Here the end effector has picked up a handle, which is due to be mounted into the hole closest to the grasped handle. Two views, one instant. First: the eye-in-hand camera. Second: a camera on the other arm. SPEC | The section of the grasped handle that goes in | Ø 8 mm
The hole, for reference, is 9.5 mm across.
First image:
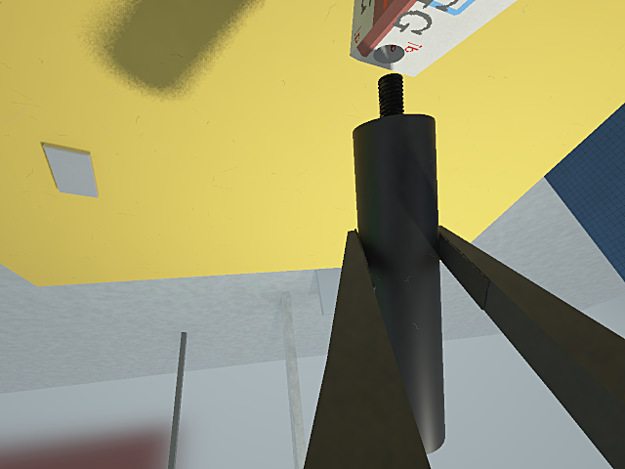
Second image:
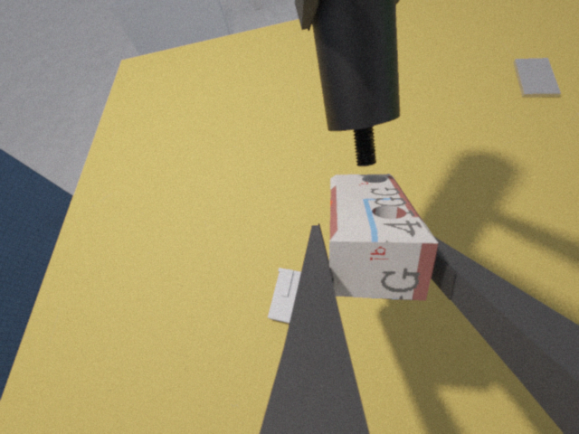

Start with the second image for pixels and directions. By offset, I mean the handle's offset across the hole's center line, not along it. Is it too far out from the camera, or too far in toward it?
Too far out from the camera, 2.4 mm.
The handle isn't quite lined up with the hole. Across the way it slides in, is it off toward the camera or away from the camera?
away
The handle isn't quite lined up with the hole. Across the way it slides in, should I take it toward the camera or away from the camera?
toward
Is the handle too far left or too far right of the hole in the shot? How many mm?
Left, 3.3 mm
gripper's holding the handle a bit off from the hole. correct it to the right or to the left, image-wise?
to the right
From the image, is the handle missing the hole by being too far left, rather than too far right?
Yes
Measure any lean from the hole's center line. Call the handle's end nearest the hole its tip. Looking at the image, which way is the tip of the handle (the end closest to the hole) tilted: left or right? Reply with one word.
right
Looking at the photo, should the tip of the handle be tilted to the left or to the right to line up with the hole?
To the left.
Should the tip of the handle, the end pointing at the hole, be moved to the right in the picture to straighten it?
No
